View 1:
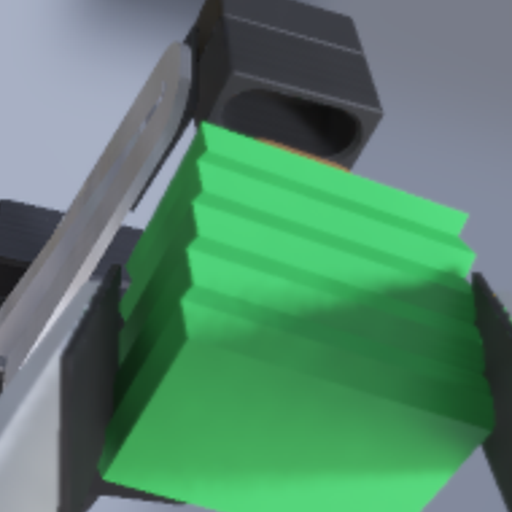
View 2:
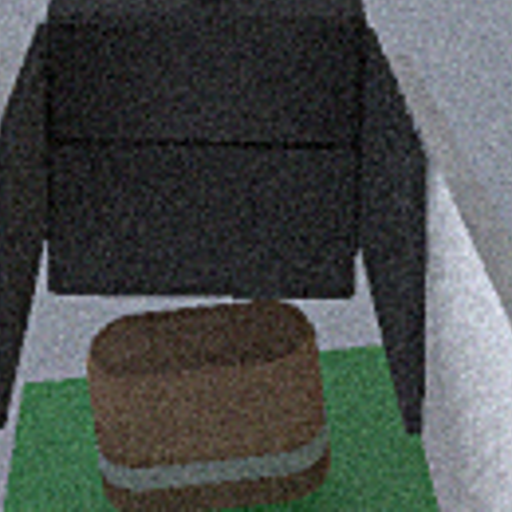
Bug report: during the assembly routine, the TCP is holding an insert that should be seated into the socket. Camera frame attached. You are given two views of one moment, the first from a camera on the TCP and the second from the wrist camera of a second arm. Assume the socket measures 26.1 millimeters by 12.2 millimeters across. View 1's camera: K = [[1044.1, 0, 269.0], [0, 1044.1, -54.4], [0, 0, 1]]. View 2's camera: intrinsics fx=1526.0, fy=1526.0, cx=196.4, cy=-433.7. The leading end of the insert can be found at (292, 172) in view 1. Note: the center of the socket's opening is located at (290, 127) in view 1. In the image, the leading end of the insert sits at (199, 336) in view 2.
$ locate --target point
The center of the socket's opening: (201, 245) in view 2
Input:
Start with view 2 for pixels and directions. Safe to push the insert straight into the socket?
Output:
No. Tilt the insert's rear end 8° left and 3° away from the camera, pivoting on its tip. Shift the insert 2.4 mm away from the camera. Then guide it straight in.
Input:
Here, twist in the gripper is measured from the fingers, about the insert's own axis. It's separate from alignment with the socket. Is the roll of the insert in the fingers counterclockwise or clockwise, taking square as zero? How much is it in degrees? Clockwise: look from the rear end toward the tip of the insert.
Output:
23° clockwise
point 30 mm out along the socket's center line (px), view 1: (317, 254)
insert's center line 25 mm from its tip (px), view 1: (292, 285)
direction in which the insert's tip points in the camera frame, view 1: [0.02, -0.51, 0.86]
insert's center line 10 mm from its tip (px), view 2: (210, 421)
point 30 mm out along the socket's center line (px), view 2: (196, 487)
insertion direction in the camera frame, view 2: [0.02, -0.98, -0.21]
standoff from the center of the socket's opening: 9.2 mm
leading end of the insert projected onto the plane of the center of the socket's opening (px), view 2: (200, 259)
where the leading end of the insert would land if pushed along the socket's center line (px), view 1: (285, 137)
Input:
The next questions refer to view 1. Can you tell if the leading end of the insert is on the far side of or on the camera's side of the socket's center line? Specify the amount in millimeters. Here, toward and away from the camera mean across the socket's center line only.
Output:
2.0 mm to the far side
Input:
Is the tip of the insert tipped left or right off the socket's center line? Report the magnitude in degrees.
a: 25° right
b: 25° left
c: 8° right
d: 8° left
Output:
c
